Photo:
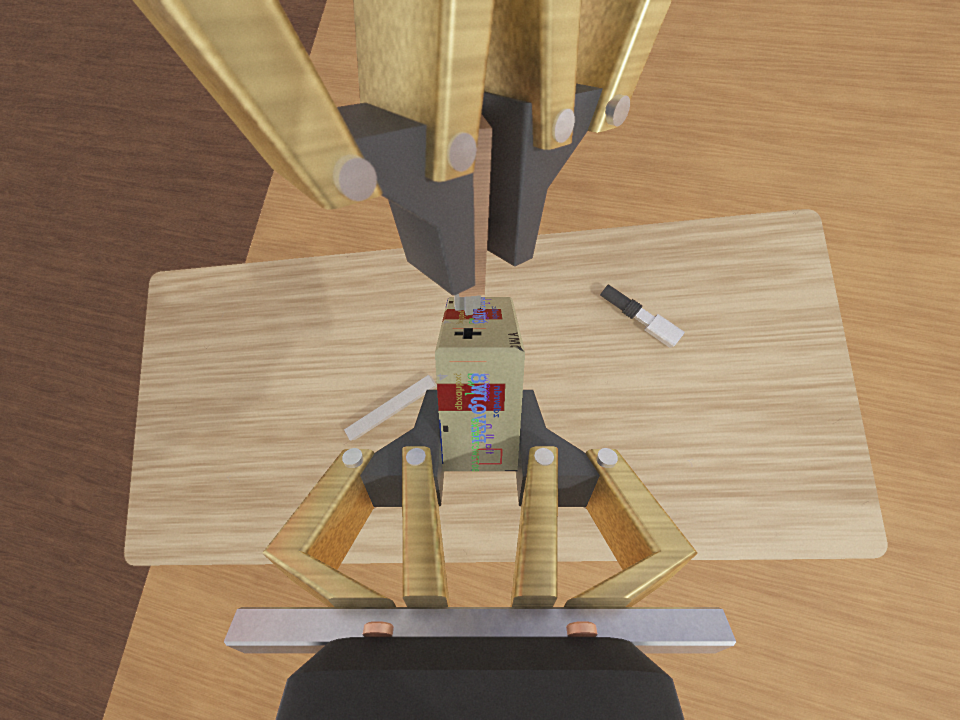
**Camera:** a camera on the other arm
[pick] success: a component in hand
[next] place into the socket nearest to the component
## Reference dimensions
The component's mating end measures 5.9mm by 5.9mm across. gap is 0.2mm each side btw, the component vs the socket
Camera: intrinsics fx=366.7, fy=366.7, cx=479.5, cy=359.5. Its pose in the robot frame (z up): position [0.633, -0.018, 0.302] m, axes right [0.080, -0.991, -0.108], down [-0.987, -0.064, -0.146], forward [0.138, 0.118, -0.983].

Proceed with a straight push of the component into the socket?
No. Swing the component's rear end 17.4° away from the camera, pivoting on its tip. Turn it 10.5° clockwise, as seen from its rear end. Then slide it straight in.
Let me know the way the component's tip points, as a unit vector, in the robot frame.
[-0.59, 0.07, -0.80]
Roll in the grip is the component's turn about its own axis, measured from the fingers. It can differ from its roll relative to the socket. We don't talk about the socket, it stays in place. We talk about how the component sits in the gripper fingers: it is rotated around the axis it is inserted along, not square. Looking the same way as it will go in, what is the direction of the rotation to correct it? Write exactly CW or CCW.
CCW
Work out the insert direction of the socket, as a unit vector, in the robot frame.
[-0.80, 0.00, -0.60]
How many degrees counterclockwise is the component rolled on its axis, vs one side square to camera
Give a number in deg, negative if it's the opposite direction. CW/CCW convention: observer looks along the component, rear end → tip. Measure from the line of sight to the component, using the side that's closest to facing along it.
9.0
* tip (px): (467, 307)
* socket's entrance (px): (467, 333)
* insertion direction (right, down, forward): [0.00, 0.88, 0.48]
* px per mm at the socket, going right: 4.1
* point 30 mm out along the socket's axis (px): (465, 199)
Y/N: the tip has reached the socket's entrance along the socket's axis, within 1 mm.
no
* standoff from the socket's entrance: 6.6 mm
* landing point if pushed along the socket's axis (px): (467, 333)
